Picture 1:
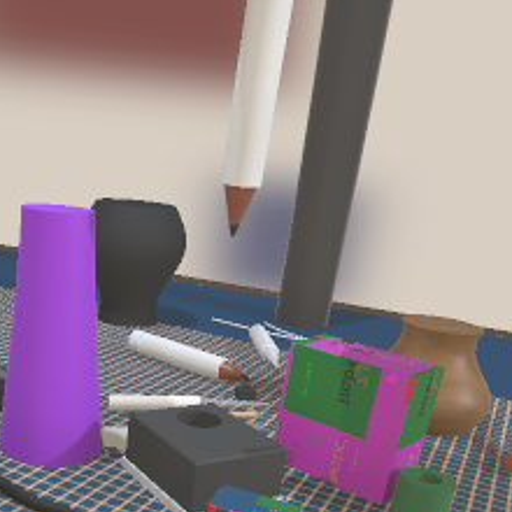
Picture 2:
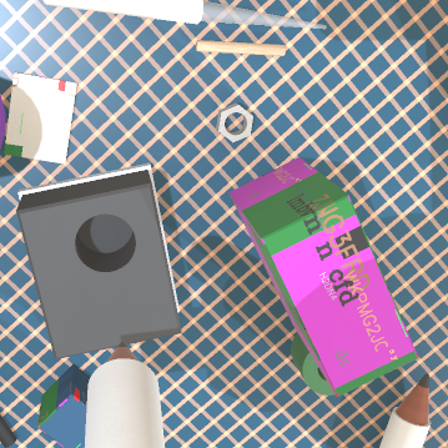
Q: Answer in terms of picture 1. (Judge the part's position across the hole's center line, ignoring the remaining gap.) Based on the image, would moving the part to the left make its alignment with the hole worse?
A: No

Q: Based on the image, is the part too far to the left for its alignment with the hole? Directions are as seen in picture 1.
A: No

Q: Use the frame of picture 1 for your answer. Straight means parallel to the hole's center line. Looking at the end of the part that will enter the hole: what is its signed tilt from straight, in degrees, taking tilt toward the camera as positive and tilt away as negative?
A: -5°

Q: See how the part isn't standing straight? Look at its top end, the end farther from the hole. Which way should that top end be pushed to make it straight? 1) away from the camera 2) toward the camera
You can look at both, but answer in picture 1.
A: 1

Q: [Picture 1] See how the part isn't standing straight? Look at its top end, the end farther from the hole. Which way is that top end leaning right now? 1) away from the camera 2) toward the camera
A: 2
